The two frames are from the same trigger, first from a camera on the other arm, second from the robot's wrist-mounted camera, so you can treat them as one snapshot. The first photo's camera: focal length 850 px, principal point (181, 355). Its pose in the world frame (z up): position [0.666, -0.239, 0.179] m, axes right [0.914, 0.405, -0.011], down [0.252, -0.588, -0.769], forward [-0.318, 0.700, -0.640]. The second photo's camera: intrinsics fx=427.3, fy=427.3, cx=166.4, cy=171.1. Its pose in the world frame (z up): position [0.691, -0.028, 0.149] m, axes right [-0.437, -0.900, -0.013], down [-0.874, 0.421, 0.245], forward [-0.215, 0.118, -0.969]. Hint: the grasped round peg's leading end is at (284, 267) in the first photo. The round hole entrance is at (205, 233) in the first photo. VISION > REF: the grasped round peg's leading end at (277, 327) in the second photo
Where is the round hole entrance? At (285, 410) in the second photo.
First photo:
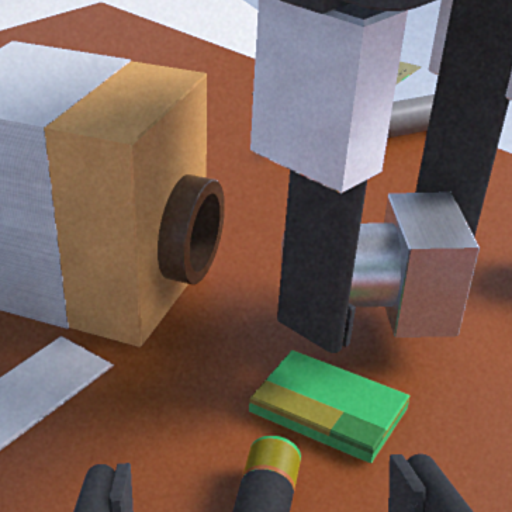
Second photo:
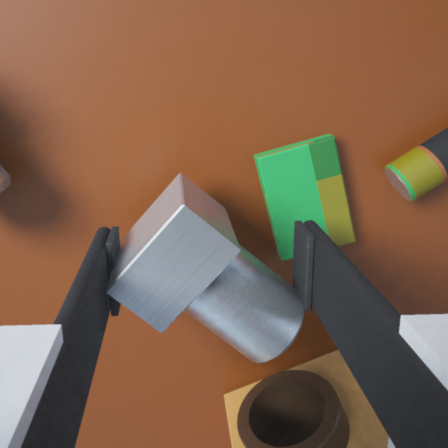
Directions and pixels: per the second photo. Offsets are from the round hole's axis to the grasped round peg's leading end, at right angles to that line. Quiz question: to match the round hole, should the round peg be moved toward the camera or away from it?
Away from it
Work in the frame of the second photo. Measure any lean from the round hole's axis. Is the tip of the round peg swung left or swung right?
It's swung right.
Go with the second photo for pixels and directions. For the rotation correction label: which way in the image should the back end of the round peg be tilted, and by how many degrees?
Right, 24°
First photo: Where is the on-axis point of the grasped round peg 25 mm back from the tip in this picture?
(364, 265)
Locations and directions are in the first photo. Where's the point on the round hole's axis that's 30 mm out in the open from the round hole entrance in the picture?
(291, 252)
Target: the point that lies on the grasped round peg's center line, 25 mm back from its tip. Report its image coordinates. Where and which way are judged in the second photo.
(218, 281)
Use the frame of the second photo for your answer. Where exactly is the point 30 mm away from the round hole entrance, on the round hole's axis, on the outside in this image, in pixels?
(250, 340)
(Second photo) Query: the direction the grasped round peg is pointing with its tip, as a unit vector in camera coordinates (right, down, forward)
[0.77, 0.62, 0.16]
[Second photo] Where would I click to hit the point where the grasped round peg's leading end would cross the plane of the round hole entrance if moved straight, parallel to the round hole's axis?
(312, 400)
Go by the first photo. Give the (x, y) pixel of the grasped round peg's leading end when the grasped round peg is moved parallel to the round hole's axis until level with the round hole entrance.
(194, 246)
